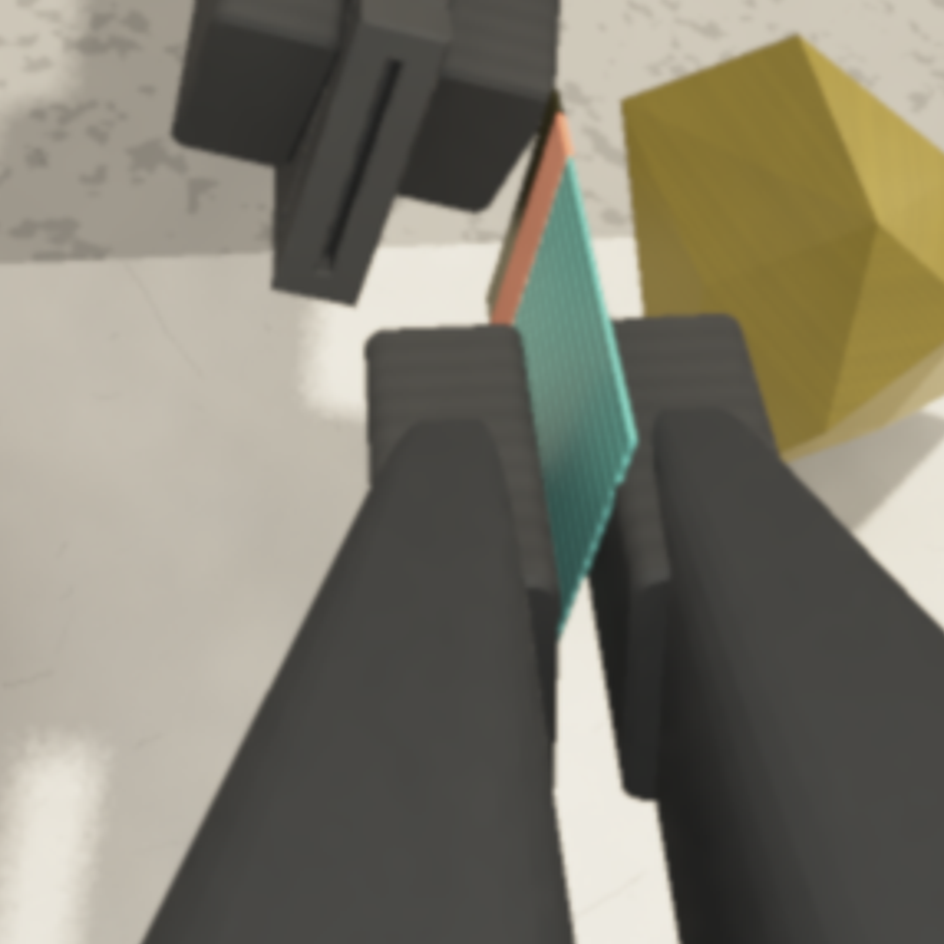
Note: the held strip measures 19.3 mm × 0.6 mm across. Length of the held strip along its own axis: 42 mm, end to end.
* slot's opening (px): (358, 171)
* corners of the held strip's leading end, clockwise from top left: (550, 90), (558, 92), (492, 296), (485, 295)
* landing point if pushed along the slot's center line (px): (519, 189)
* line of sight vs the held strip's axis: 32 deg
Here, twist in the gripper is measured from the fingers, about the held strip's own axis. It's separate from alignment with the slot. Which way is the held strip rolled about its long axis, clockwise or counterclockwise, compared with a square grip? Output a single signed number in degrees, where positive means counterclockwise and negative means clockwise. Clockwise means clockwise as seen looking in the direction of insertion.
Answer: -15
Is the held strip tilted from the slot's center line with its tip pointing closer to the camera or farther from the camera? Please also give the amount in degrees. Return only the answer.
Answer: farther, 2 deg
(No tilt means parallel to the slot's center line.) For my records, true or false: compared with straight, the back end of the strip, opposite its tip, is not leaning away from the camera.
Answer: True
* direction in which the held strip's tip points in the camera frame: [-0.05, -0.52, 0.86]
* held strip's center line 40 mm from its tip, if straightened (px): (580, 558)
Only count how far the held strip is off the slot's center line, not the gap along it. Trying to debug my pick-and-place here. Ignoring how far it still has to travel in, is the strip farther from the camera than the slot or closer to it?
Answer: Farther
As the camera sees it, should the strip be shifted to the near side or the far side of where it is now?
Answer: the near side
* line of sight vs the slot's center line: 32 deg
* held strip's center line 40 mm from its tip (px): (581, 540)
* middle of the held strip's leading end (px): (521, 196)
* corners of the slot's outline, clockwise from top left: (389, 61), (402, 64), (330, 274), (317, 271)
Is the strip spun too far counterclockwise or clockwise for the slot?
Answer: Counterclockwise
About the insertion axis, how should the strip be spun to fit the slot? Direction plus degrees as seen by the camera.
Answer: CW 3°
